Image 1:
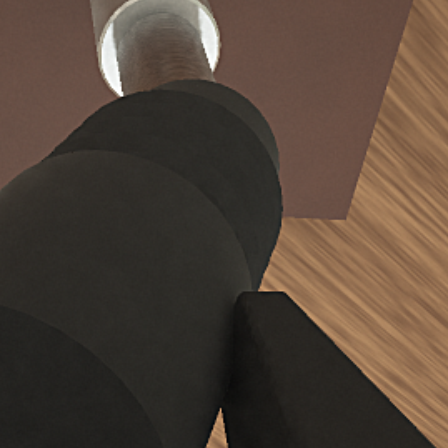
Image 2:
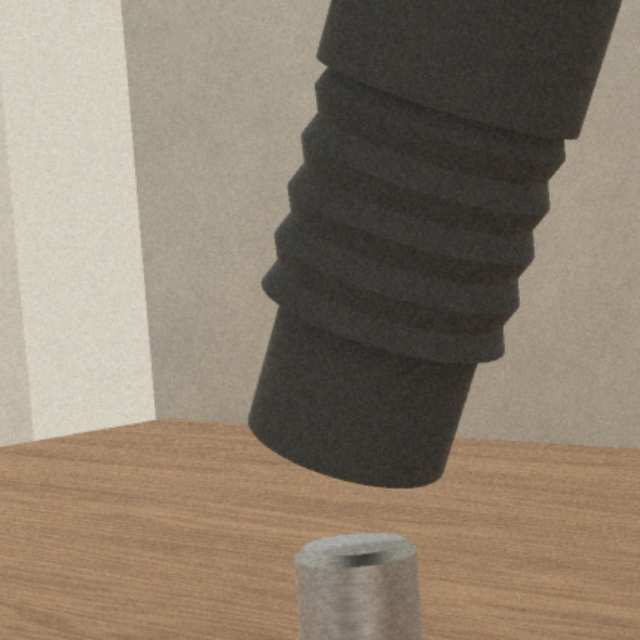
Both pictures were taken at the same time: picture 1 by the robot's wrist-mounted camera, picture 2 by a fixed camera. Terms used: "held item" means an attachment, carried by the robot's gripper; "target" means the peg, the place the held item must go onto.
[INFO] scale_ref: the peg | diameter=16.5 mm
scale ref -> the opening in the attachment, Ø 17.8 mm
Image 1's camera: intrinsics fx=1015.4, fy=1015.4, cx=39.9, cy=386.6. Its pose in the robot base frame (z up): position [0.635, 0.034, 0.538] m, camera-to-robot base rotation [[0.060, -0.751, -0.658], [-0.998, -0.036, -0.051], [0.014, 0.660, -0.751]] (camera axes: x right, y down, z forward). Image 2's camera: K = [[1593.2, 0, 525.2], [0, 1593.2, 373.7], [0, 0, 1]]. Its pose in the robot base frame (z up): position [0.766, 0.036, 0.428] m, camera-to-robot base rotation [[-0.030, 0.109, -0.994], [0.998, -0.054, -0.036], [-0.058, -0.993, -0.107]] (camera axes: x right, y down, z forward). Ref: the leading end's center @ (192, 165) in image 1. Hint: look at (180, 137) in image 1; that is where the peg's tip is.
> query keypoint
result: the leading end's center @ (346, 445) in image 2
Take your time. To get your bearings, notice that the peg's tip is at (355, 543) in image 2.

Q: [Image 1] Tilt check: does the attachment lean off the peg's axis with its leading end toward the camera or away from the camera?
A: away

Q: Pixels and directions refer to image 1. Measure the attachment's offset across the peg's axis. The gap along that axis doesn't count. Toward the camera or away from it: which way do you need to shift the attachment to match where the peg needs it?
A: Away

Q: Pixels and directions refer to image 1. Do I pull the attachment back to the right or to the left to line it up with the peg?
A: left

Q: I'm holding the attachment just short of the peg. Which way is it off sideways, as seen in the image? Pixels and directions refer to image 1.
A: Right.

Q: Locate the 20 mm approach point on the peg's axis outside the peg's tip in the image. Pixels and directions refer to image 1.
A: (195, 200)

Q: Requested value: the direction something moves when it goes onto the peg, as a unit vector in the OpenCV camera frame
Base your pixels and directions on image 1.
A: [-0.01, -0.66, 0.75]

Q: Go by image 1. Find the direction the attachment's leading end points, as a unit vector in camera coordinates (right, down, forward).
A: [0.33, -0.49, 0.81]

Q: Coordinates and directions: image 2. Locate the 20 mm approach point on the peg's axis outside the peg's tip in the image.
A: (344, 396)

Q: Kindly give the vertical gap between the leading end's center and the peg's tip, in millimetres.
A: 13.8 mm

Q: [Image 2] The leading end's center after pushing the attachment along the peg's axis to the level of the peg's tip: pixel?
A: (353, 547)

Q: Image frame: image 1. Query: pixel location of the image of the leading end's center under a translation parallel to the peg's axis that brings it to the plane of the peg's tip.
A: (181, 124)

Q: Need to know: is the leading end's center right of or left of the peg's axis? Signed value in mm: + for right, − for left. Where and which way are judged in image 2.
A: -0.2
